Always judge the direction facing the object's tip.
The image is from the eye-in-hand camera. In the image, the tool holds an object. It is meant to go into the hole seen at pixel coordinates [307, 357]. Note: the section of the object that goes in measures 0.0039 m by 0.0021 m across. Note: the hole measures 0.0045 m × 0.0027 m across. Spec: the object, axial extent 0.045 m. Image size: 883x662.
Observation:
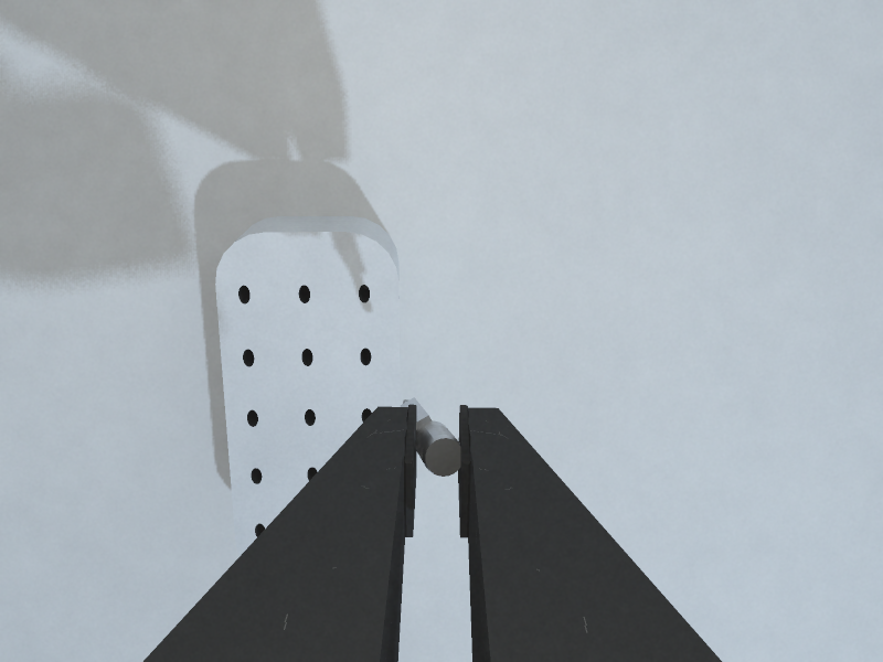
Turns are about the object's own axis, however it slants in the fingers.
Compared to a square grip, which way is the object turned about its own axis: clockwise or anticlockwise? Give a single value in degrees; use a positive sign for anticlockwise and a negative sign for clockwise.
-30
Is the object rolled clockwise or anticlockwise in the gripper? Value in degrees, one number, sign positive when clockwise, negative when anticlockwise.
30
